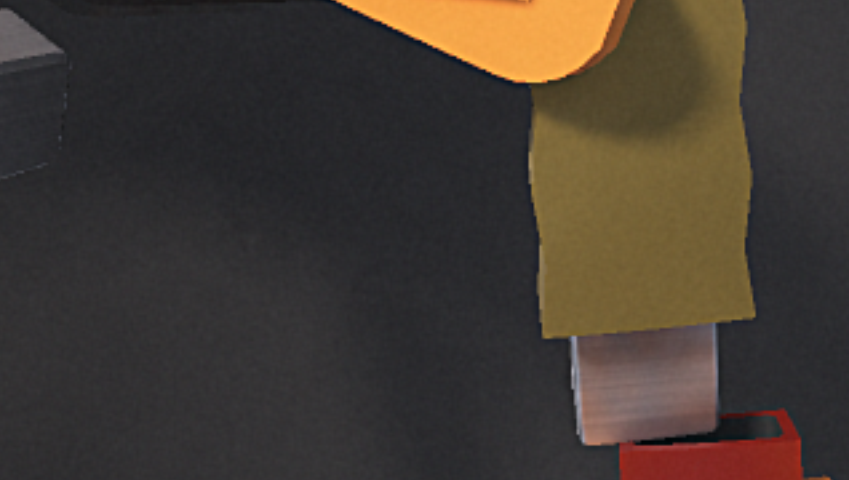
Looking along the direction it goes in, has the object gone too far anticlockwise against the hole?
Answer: Yes

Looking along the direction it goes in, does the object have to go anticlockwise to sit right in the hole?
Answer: No

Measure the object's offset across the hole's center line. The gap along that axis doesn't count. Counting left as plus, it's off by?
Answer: 7 mm

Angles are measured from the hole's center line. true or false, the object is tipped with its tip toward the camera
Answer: false

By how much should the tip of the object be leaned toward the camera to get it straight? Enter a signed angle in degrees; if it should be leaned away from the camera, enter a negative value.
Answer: 8°

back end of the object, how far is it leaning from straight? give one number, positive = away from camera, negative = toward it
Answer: -8°
